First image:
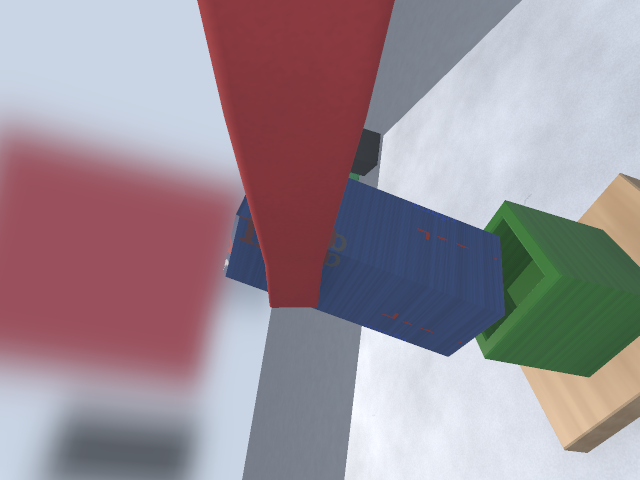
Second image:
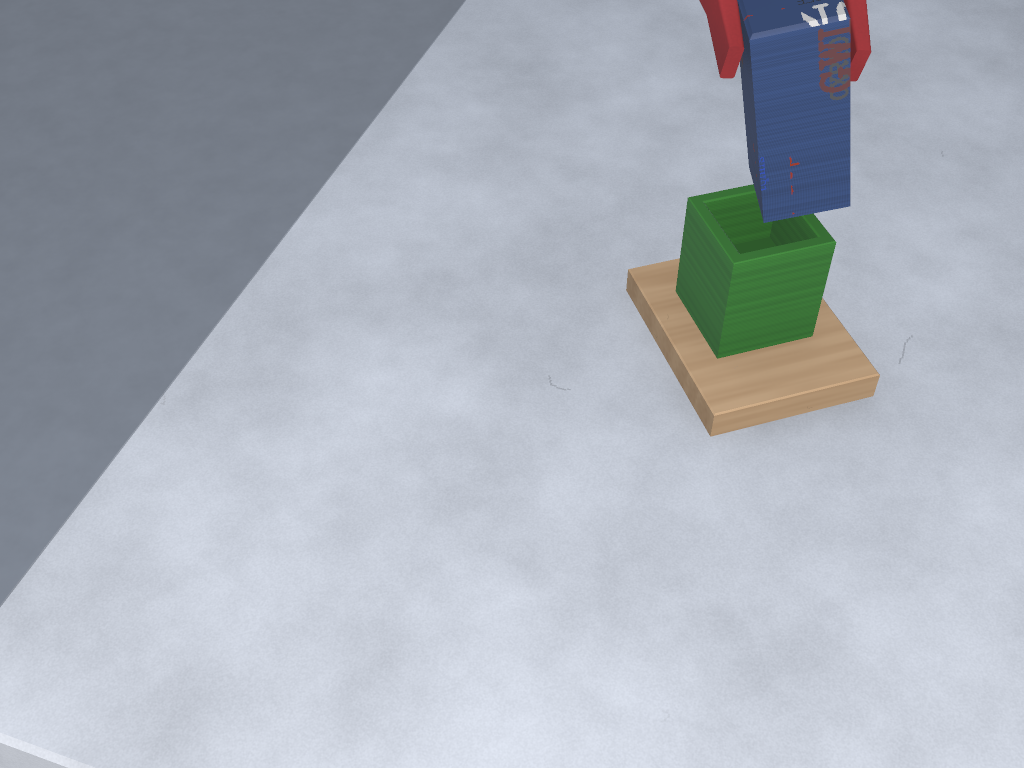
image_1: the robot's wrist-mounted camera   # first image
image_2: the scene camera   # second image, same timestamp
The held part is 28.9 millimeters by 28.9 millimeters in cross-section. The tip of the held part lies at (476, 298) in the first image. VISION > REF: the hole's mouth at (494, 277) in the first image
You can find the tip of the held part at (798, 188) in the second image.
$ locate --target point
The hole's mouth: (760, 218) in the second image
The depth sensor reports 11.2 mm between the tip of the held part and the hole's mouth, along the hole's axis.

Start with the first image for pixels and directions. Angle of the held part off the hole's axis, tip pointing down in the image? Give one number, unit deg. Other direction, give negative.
7

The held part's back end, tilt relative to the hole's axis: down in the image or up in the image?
up

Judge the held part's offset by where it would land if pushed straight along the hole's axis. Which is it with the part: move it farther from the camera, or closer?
Move it farther from the camera, 9 mm.

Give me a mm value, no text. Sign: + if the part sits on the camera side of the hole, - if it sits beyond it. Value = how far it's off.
9

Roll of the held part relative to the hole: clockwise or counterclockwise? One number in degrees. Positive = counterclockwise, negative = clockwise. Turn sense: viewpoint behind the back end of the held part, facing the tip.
-15

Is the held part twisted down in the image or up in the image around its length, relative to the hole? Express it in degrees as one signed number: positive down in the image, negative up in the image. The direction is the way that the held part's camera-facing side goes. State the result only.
15

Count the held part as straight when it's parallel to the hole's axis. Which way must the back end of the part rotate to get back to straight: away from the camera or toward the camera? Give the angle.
Toward the camera, 11°

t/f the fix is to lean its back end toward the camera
true
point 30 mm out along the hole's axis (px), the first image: (416, 258)
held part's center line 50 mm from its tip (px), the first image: (327, 242)
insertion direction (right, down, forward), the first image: [0.94, 0.22, 0.28]
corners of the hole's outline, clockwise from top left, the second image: (704, 201), (779, 186), (818, 235), (740, 252)
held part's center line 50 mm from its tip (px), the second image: (793, 70)
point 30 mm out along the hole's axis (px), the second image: (774, 146)
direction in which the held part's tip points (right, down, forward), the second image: [0.22, 0.61, 0.76]
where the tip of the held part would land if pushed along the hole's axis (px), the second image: (792, 214)
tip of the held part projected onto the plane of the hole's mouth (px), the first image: (506, 305)

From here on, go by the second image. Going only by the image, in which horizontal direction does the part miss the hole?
Rightward

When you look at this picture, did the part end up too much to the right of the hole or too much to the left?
right

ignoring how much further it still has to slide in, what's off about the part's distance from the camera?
it's too far
